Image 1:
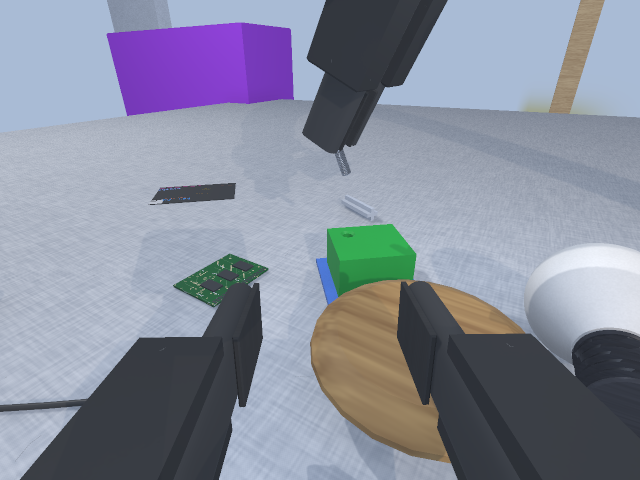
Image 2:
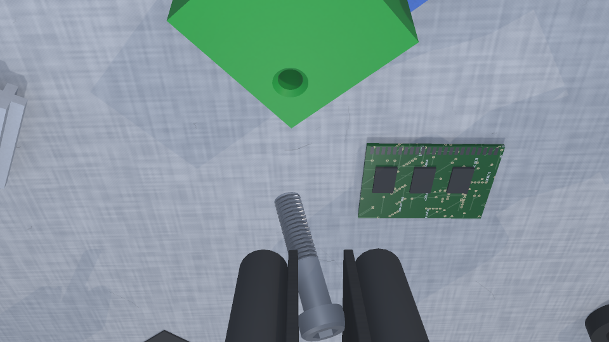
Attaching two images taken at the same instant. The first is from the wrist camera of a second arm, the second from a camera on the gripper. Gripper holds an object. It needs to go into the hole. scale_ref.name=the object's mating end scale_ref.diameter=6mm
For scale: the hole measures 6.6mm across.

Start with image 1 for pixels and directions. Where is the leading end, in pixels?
(346, 173)

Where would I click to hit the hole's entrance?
(347, 233)

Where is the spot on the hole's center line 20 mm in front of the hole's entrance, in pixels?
(348, 205)

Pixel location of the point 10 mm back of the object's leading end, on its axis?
(341, 158)

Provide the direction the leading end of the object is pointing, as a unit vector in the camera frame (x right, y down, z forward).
[0.35, 0.80, 0.49]

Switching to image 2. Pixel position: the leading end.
(286, 198)

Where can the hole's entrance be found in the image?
(290, 82)

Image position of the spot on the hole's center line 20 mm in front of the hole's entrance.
(290, 132)

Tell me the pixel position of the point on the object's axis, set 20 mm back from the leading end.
(310, 282)

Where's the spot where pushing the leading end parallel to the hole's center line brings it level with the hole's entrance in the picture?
(287, 90)

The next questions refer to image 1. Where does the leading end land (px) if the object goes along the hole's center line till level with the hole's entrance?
(344, 232)

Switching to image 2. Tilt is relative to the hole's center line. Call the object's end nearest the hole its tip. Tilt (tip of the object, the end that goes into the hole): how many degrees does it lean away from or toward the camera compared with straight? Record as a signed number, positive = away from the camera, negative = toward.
-15°

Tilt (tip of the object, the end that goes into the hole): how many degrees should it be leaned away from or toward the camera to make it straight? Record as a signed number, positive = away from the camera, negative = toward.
15°

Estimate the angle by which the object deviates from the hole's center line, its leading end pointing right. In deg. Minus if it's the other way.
-14

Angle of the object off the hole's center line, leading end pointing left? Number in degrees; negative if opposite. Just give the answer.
14

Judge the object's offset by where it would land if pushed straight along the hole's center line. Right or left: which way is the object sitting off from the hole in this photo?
left

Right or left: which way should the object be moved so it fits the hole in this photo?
right

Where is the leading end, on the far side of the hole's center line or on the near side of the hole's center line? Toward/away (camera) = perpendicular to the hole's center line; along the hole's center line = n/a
Far side

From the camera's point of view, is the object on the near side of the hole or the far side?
The far side.

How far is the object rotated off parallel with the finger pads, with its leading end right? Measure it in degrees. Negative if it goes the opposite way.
-14

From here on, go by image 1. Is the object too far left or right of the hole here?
left
